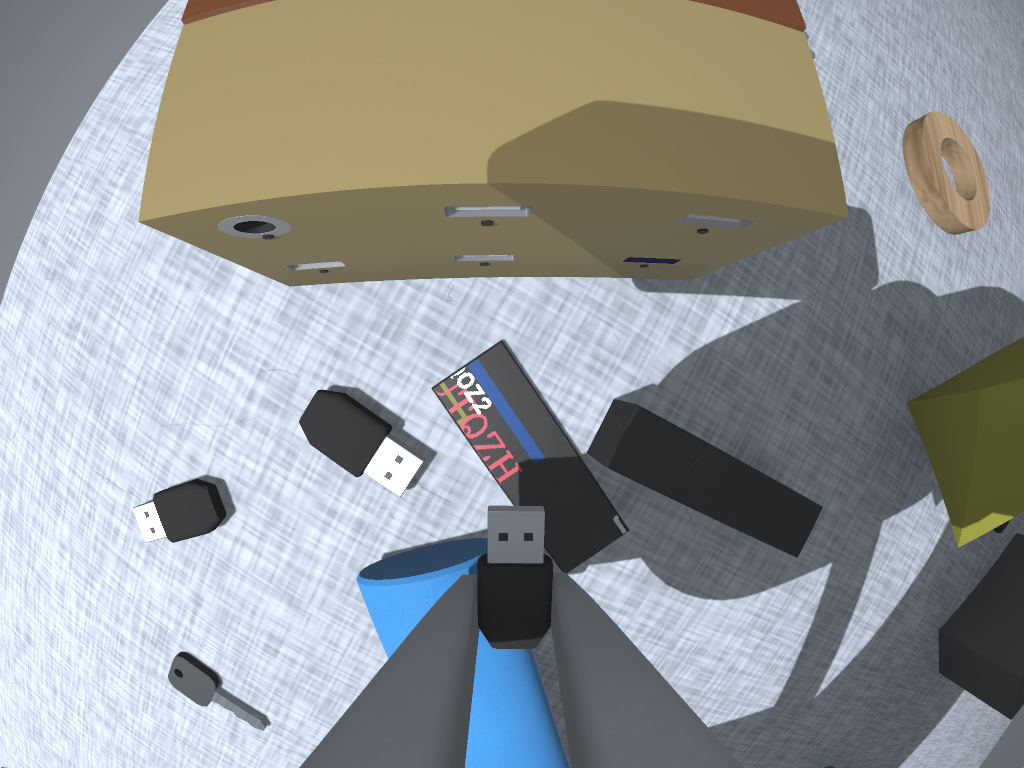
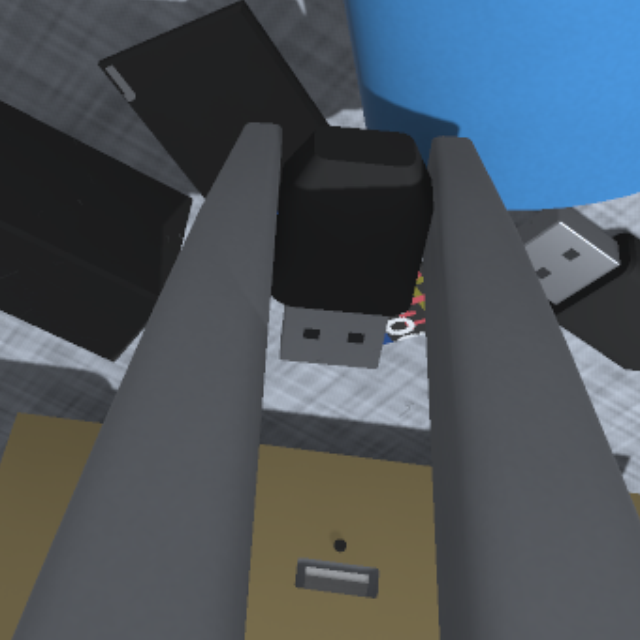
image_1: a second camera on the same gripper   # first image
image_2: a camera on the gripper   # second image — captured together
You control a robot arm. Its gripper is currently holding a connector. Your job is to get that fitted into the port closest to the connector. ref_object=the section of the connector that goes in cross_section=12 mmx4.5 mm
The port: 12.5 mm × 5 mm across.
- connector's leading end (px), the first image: [516, 508]
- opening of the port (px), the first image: [485, 258]
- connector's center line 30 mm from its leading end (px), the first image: [514, 629]
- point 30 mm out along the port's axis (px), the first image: [487, 402]
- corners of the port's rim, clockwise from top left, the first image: [454, 255], [516, 255], [514, 260], [455, 261]
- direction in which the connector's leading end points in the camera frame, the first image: [0.01, -1.00, -0.04]
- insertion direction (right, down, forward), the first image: [-0.02, -1.00, -0.04]
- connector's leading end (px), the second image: [328, 351]
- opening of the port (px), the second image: [337, 577]
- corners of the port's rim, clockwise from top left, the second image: [297, 557], [379, 568], [377, 598], [294, 587]
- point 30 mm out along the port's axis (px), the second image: [355, 464]
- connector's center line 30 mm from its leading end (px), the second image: [360, 172]
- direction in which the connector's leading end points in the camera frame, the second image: [-0.08, 0.74, 0.66]
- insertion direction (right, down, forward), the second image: [-0.04, 0.75, 0.66]
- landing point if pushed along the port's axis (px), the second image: [302, 571]
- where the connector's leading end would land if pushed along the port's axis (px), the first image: [510, 257]
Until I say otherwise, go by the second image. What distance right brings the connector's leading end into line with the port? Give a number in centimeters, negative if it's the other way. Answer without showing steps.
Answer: 0.53
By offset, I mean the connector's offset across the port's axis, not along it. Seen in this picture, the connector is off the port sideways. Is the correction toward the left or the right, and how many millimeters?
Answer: Toward the right, 5.3 mm
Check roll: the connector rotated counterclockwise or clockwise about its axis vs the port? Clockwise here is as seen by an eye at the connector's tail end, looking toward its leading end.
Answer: counterclockwise
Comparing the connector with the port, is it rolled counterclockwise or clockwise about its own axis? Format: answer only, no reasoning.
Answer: counterclockwise
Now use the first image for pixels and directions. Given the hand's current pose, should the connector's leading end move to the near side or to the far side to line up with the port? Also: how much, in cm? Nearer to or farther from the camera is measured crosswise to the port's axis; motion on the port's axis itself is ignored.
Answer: near side, 0.04 cm
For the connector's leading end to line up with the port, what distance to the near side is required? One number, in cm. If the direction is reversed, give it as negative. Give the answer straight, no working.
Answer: 0.04
